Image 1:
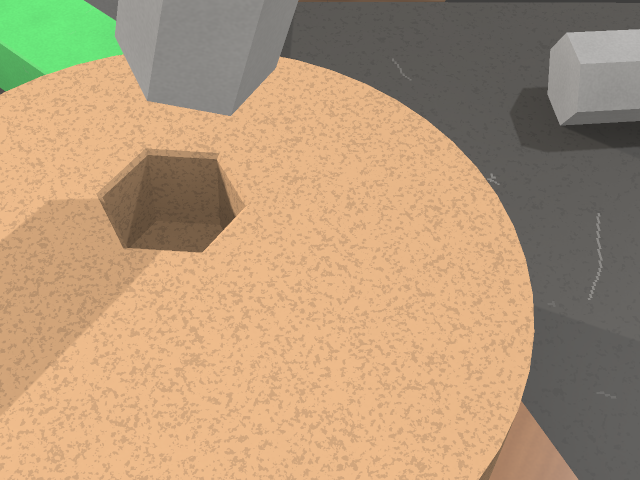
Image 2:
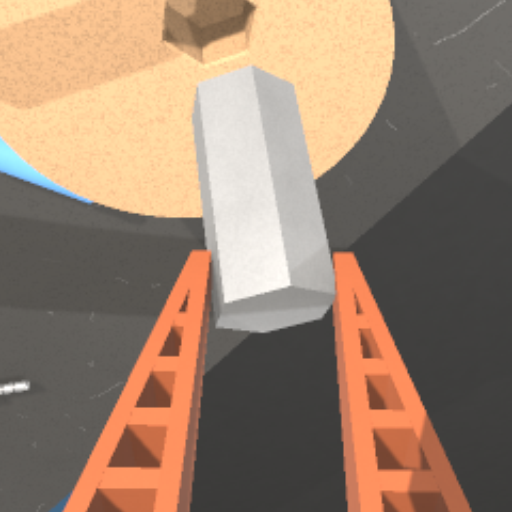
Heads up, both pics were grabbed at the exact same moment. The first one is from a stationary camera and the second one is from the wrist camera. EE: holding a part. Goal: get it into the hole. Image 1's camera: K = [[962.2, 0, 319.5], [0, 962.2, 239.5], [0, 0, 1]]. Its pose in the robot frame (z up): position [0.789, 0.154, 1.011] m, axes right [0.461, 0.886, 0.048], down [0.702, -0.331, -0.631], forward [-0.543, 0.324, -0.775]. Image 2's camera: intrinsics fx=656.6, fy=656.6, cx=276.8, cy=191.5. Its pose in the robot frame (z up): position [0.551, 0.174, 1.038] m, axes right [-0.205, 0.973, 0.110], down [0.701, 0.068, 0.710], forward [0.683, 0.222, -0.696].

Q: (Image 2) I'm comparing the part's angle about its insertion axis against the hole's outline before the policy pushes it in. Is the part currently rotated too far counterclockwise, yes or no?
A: Yes.
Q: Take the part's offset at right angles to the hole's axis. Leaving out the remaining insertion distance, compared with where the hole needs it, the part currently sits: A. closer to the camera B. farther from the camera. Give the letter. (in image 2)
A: B
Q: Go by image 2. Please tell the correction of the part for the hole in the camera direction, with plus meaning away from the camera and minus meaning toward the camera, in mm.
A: -2 mm
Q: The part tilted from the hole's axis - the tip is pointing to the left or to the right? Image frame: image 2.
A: left
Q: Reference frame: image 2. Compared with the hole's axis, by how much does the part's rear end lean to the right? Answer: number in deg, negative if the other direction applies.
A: 3
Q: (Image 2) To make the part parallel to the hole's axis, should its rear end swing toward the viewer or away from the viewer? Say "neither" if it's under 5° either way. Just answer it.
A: toward
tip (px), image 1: (196, 52)
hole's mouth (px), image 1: (173, 198)
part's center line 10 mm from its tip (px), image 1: (204, 16)
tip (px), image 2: (241, 101)
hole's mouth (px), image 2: (209, 25)
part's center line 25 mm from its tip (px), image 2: (254, 179)
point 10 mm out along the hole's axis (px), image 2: (211, 43)
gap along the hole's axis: 37 mm
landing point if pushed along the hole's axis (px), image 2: (233, 28)
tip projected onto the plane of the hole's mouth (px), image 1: (205, 187)
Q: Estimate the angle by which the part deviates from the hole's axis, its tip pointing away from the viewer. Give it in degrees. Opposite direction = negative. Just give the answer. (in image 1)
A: 11
